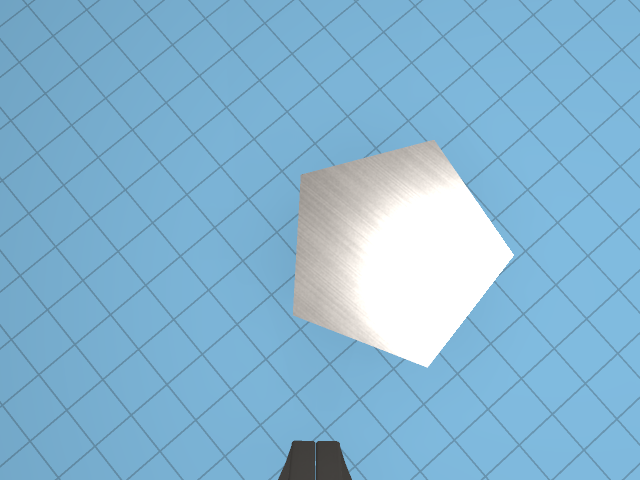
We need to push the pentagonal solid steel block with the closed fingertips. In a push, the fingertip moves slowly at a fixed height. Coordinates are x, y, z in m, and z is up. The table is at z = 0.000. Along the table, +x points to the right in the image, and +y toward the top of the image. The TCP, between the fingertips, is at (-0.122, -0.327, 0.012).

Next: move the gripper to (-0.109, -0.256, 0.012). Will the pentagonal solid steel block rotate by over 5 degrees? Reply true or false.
true

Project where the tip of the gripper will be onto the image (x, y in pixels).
(351, 251)

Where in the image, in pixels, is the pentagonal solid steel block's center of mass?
(386, 251)

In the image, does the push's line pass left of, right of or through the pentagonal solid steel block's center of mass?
Left of it

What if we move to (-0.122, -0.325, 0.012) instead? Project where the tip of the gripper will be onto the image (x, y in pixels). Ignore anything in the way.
(315, 443)
